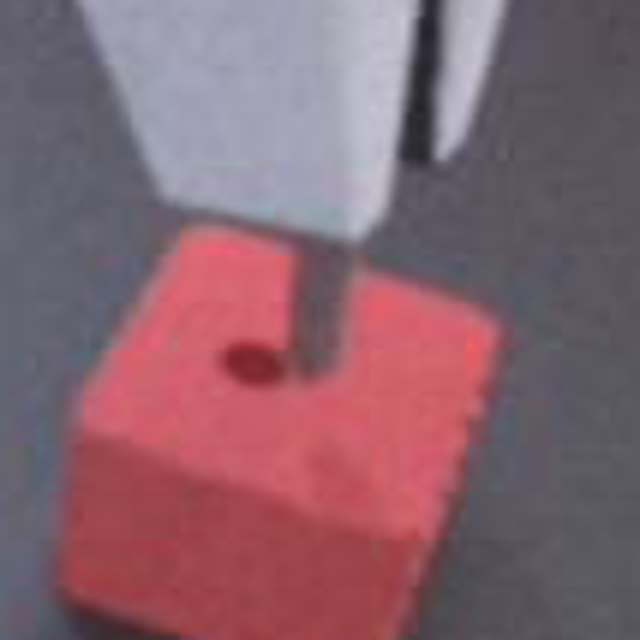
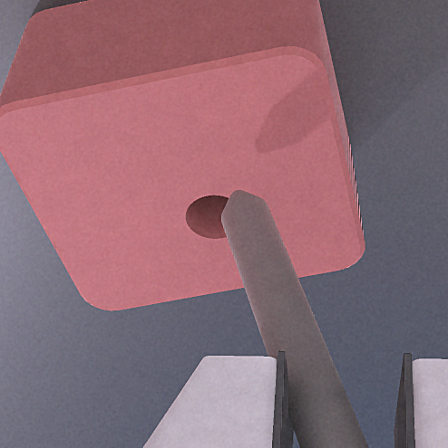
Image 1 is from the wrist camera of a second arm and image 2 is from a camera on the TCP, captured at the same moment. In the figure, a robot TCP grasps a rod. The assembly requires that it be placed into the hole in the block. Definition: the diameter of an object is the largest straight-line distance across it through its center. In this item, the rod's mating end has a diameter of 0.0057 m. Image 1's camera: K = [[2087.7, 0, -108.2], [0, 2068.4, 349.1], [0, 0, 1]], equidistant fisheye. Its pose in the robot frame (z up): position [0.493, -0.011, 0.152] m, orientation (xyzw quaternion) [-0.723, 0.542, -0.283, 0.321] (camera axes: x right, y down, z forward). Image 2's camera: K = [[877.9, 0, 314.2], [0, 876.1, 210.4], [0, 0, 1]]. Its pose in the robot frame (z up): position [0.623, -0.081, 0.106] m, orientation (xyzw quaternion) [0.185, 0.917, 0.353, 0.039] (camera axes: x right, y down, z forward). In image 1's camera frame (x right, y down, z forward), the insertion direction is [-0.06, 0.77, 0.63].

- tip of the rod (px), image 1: (309, 377)
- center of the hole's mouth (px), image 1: (254, 364)
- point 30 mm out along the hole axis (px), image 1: (308, 114)
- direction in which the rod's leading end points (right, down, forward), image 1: [0.08, 0.63, 0.77]
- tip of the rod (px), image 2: (238, 196)
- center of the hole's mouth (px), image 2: (215, 217)
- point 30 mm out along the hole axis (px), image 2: (207, 412)
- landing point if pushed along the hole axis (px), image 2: (238, 173)
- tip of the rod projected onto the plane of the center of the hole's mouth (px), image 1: (300, 410)
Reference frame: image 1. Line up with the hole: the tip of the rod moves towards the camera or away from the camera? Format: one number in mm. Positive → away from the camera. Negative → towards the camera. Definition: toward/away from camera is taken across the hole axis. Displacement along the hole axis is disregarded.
6
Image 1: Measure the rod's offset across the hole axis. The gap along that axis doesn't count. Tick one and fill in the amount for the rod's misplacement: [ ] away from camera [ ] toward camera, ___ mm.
Toward camera, 6 mm
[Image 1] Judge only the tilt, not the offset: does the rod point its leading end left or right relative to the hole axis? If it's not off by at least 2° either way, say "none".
right
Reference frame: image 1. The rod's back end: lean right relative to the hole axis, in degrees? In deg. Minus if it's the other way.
-4
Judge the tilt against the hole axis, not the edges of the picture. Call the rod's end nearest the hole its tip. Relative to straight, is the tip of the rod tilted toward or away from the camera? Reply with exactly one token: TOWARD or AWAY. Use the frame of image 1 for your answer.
AWAY
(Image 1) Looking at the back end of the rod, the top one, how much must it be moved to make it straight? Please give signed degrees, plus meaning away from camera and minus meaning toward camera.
+13°
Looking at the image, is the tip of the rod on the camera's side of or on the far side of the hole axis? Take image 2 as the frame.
camera's side
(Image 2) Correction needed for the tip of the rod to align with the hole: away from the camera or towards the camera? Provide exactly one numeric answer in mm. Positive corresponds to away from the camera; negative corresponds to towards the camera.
7
